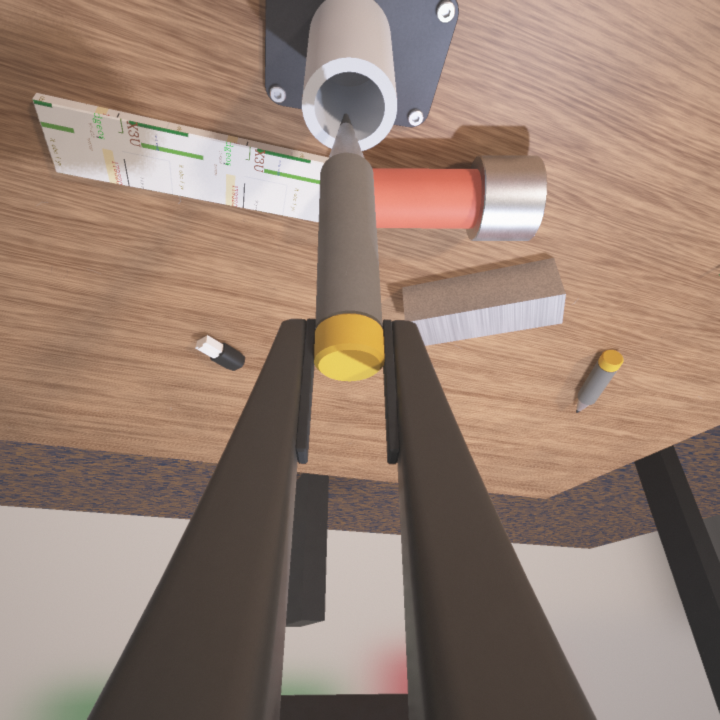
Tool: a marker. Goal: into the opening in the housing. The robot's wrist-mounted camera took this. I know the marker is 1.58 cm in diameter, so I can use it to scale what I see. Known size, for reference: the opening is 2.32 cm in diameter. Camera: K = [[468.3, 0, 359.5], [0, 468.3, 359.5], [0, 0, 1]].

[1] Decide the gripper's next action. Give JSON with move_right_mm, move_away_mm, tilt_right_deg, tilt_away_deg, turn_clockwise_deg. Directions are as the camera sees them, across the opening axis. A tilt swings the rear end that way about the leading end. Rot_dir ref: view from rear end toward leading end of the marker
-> {"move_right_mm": 1.2, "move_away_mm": -1.5, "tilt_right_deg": -1, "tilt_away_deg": -1, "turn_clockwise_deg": 0}
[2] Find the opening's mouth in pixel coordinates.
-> (349, 108)
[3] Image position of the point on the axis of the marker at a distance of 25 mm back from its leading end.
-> (346, 164)
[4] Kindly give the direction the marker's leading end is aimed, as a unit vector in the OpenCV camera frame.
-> [-0.02, -0.85, 0.52]
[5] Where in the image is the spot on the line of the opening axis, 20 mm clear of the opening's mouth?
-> (349, 145)
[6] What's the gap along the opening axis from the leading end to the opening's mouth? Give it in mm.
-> 1.4 mm
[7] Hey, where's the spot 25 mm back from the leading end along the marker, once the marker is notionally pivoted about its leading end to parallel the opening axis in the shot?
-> (345, 162)
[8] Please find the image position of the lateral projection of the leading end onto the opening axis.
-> (349, 111)
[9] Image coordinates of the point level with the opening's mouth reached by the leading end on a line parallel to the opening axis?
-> (345, 113)
